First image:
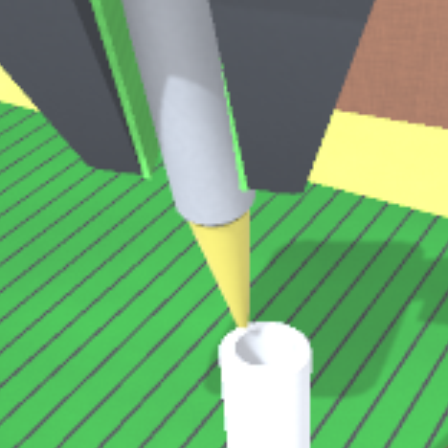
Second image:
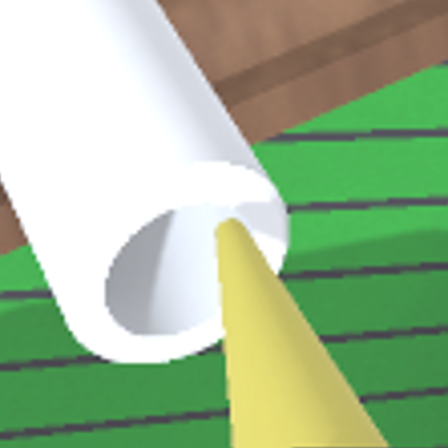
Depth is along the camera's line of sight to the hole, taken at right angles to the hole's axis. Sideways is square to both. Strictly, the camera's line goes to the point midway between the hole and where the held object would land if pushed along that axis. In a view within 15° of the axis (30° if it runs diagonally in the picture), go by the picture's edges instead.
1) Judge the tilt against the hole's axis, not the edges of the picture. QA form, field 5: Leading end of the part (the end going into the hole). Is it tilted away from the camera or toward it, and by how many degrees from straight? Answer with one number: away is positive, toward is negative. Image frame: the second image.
8°
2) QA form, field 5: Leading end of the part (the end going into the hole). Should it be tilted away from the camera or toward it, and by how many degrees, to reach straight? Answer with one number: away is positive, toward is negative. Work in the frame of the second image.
-8°
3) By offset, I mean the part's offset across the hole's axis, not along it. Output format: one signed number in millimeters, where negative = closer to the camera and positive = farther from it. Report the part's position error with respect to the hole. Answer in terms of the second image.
-2.2
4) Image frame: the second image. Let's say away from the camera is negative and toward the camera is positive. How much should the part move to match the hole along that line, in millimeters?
-2.2 mm
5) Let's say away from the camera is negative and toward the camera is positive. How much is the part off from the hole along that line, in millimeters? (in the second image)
+2.2 mm
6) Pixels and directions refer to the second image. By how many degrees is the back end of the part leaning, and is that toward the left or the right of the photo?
8°, toward the left.
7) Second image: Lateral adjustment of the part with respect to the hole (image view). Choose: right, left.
Left
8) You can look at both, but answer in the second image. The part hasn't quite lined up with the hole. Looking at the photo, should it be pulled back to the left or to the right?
It should be pulled back to the left.
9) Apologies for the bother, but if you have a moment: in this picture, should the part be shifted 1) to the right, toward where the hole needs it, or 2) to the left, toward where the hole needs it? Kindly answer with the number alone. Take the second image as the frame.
2
